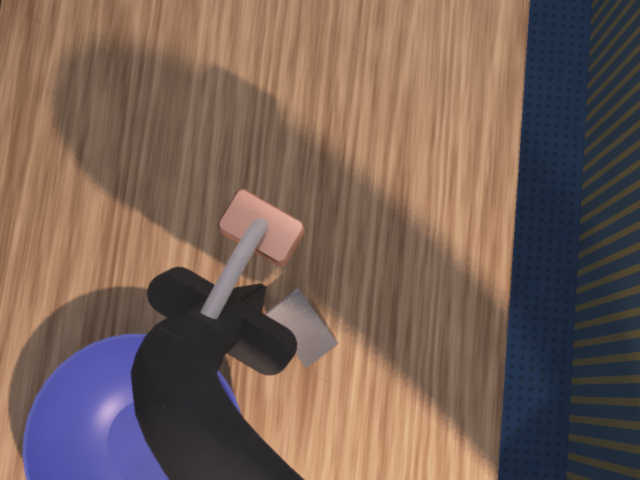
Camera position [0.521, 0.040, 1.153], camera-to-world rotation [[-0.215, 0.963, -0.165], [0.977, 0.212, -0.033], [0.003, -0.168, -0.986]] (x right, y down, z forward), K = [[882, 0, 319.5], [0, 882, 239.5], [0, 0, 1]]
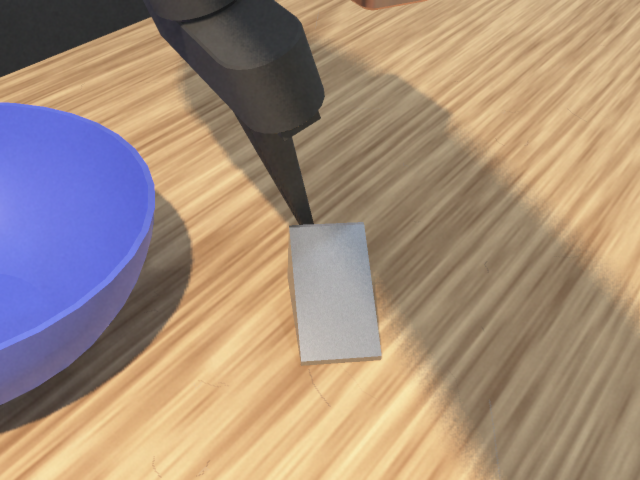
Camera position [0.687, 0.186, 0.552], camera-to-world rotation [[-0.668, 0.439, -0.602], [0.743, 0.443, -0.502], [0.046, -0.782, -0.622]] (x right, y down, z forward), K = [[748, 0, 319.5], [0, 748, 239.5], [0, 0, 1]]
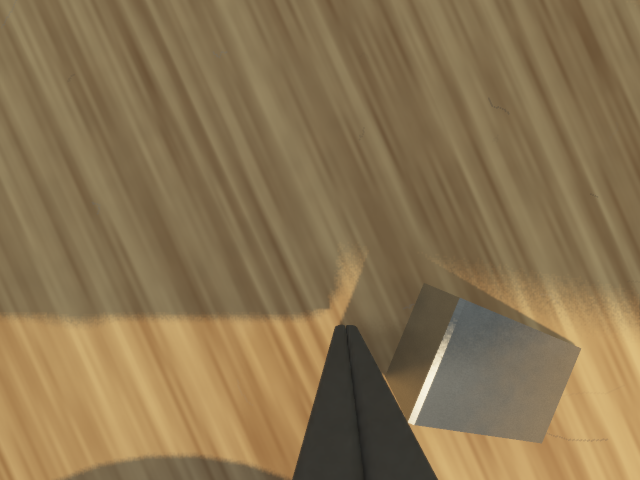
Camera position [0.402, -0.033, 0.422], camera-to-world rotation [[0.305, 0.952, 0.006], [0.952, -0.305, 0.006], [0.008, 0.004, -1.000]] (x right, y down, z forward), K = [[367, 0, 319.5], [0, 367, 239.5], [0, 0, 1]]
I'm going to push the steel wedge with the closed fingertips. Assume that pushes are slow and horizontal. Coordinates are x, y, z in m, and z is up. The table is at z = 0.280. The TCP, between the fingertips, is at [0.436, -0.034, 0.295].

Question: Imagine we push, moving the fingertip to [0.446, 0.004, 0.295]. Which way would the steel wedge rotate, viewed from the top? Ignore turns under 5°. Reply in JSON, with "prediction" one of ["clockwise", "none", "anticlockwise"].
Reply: {"prediction": "clockwise"}

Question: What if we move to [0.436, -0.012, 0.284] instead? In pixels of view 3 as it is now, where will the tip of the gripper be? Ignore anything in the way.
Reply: [396, 305]

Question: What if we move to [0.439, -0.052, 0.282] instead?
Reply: [299, 343]
